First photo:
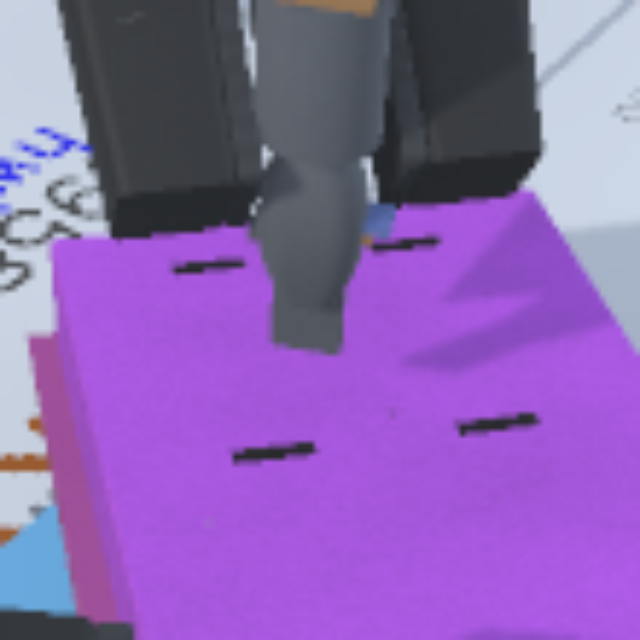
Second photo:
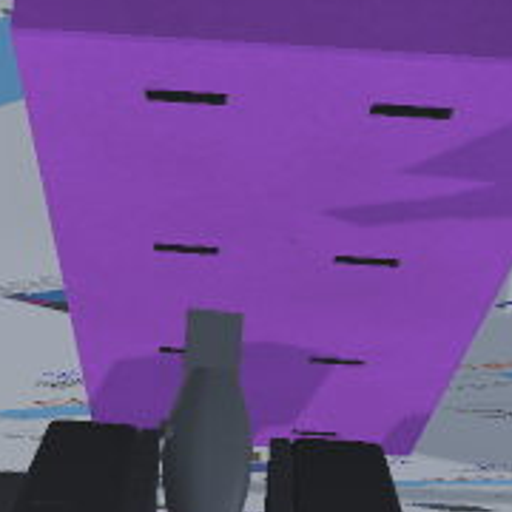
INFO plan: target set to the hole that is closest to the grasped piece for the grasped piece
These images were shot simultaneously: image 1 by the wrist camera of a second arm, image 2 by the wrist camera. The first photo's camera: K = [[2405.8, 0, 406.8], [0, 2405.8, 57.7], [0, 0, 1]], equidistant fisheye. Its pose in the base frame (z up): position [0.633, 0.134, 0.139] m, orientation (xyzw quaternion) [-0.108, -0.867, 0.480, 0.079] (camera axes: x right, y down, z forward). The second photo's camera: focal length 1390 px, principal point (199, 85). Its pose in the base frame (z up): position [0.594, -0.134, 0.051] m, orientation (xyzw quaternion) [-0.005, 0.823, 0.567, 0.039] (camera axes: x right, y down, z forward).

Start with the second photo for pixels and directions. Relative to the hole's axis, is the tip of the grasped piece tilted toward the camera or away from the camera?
Toward
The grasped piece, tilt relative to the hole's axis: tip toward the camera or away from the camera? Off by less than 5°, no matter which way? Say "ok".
Toward
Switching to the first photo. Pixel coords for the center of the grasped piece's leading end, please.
(306, 346)
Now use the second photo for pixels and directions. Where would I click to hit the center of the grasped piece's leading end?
(215, 311)
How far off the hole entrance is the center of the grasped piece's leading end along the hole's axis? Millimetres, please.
7.3 mm
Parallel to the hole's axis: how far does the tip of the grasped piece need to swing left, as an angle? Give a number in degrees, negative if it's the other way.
-1
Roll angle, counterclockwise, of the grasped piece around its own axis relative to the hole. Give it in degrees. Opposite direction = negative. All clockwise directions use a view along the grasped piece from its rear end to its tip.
-23
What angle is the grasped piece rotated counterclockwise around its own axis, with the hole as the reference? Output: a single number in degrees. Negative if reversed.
-23
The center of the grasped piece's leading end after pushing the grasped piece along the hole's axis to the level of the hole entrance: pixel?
(220, 239)
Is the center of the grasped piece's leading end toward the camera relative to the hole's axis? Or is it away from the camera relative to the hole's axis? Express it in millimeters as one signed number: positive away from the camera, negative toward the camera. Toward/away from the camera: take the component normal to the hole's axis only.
-3.0
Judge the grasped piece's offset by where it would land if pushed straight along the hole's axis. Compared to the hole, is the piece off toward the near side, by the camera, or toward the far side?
Toward the near side, 3.0 mm.
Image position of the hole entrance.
(186, 249)
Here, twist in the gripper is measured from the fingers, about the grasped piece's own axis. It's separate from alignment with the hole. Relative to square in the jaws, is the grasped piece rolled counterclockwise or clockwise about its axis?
Clockwise
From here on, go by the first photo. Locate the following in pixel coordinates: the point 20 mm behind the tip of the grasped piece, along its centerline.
(316, 142)
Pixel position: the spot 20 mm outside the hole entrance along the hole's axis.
(266, 219)
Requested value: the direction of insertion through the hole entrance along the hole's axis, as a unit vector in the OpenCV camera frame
[0.00, 0.92, 0.40]
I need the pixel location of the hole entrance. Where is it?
(273, 452)
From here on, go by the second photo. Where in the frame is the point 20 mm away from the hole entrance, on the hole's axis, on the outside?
(170, 453)
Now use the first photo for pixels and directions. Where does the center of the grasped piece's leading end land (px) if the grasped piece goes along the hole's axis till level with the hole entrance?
(308, 427)
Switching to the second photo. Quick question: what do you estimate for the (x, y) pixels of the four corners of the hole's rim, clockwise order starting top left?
(154, 243), (217, 248), (217, 254), (155, 250)
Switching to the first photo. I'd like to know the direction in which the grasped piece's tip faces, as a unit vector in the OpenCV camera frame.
[-0.07, 0.80, 0.60]
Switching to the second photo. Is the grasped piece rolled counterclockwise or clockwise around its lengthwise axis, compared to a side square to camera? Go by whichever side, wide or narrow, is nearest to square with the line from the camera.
Clockwise
